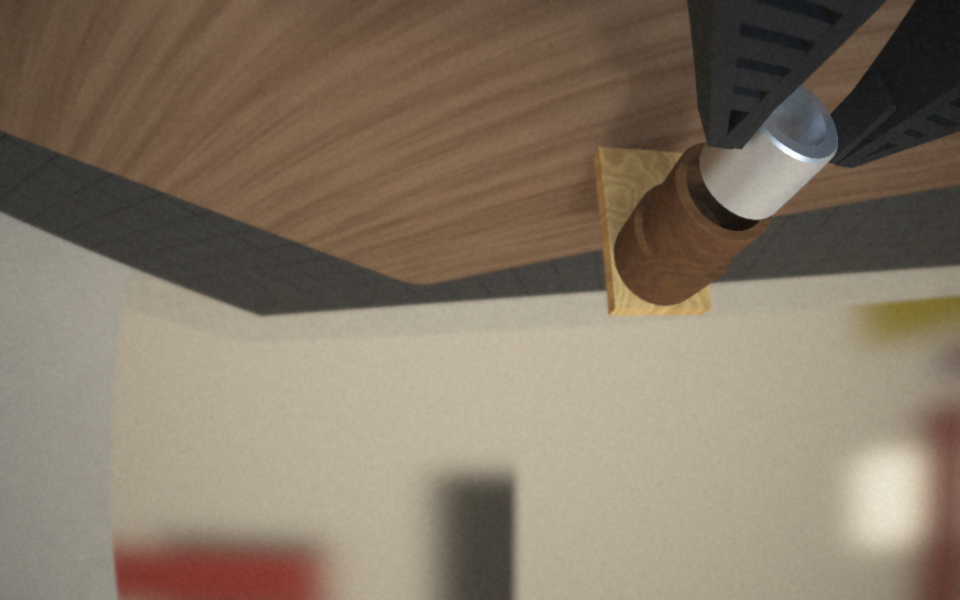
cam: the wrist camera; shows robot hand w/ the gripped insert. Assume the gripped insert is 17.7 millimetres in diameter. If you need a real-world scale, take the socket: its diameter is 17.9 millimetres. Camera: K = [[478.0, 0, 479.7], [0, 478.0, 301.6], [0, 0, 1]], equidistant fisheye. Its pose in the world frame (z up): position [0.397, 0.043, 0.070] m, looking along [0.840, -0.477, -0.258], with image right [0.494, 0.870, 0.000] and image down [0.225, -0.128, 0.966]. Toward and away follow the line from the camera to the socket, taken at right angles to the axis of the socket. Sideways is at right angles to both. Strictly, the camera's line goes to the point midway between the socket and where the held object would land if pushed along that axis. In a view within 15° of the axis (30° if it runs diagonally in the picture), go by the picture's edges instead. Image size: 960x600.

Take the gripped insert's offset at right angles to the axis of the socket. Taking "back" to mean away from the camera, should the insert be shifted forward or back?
back
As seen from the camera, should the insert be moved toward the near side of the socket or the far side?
far
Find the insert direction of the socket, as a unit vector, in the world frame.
[0.87, -0.49, 0.00]
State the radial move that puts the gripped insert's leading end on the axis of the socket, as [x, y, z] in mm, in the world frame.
[0.5, 0.8, -1.4]
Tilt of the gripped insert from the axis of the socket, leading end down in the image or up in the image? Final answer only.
Down
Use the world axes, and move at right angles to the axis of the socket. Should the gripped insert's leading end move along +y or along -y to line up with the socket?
+y
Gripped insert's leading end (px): (742, 175)
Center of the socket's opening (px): (727, 189)
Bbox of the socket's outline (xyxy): [686, 150, 764, 230]
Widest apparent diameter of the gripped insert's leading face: 97 px
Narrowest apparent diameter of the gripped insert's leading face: 66 px
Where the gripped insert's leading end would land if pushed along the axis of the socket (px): (724, 195)
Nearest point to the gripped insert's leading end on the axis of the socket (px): (745, 169)
